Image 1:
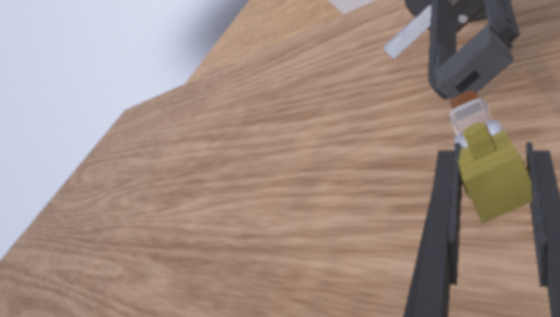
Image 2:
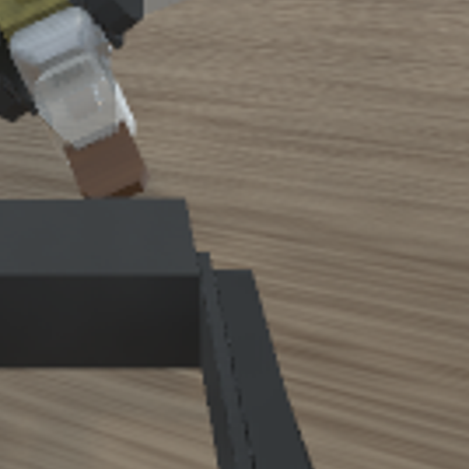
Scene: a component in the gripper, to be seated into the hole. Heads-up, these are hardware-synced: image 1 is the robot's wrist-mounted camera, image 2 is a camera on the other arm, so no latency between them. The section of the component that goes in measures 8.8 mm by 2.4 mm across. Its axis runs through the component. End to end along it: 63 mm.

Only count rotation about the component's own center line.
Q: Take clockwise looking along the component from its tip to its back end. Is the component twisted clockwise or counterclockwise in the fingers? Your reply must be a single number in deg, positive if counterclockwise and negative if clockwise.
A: -21
